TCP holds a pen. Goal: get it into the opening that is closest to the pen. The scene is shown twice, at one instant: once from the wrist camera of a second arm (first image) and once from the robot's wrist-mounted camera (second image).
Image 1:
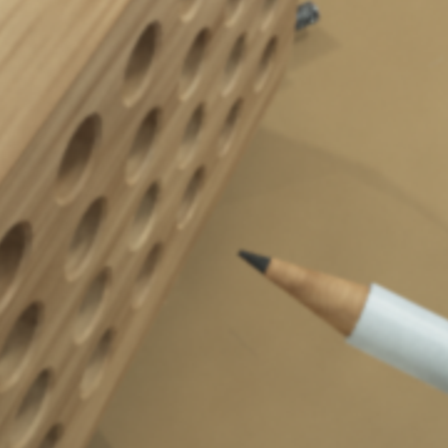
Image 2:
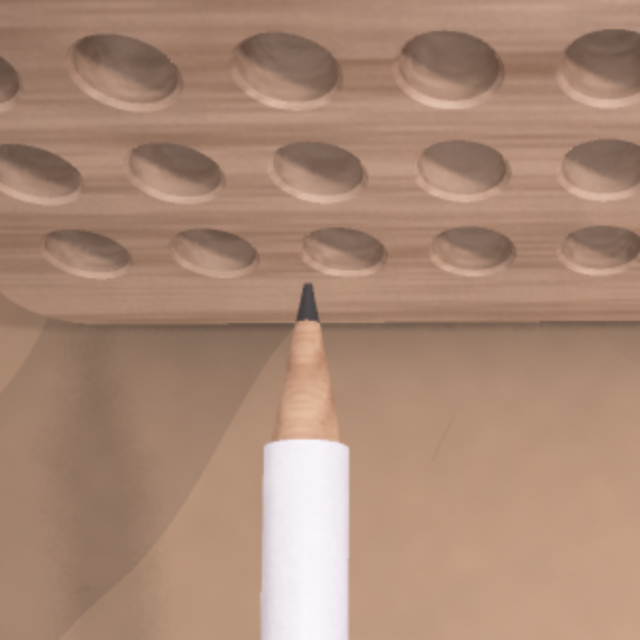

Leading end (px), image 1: (238, 252)
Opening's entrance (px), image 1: (146, 214)
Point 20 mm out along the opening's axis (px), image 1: (262, 261)
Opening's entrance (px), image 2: (318, 173)
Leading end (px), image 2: (308, 284)
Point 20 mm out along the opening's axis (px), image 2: (305, 313)
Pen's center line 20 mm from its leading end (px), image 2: (306, 447)
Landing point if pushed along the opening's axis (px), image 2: (318, 173)
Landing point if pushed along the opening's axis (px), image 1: (146, 214)
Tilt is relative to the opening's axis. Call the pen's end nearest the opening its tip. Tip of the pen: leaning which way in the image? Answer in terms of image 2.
Left
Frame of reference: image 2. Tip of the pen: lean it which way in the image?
Right
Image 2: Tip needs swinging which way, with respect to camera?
Away from the camera.
